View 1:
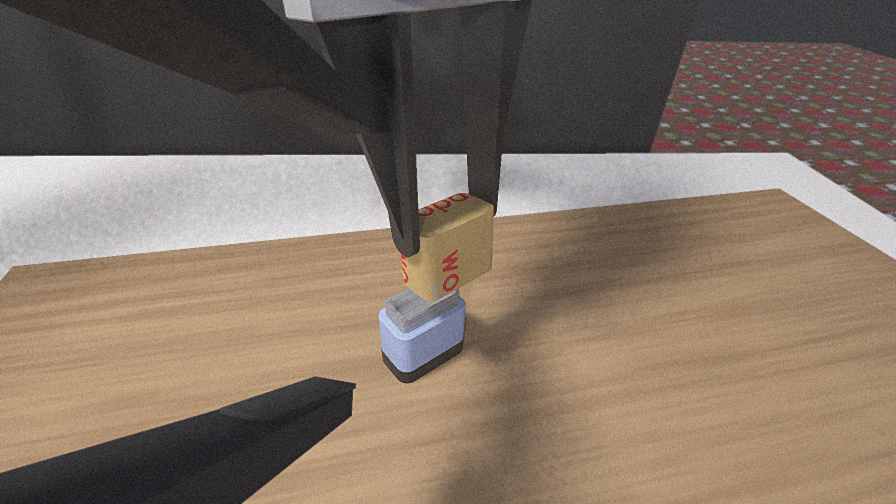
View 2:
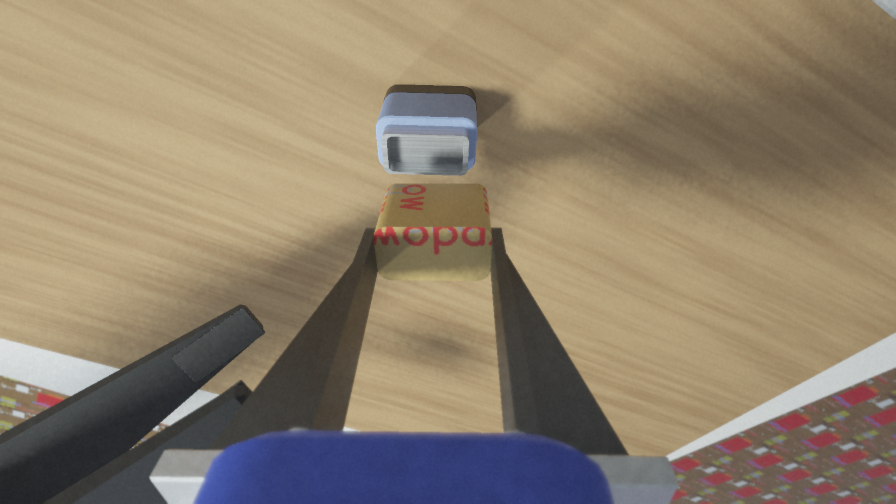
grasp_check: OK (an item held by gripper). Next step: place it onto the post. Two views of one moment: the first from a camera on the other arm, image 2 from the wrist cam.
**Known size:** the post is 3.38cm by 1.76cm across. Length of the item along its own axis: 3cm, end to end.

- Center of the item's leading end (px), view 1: (448, 274)
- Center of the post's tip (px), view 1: (422, 296)
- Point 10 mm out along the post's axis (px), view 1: (422, 280)
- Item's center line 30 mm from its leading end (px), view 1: (446, 214)
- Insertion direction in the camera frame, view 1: [-0.03, 0.79, 0.61]
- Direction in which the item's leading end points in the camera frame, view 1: [0.03, 0.84, 0.55]
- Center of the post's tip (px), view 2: (425, 155)
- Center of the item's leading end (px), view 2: (437, 208)
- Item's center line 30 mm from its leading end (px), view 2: (433, 254)
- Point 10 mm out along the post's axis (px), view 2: (423, 168)
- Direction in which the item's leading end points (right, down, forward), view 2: [0.02, -0.58, 0.82]
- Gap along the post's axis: 19 mm
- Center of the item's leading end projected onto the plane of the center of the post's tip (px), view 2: (439, 181)
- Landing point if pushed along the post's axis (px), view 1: (447, 305)
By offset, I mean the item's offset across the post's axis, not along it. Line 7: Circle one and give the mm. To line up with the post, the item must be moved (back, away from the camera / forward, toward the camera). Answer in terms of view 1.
Back, away from the camera, 6 mm
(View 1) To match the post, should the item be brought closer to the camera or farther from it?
Farther
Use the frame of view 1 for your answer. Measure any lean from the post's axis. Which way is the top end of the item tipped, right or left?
It's tipped left.
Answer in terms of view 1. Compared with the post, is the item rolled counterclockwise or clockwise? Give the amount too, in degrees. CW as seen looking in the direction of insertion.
Counterclockwise, 1.8°
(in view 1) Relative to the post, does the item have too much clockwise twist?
No.
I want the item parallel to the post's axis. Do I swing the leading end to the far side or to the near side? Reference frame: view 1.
Far side
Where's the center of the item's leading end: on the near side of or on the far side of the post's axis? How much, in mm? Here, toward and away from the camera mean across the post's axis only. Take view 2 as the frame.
Far side, 11 mm
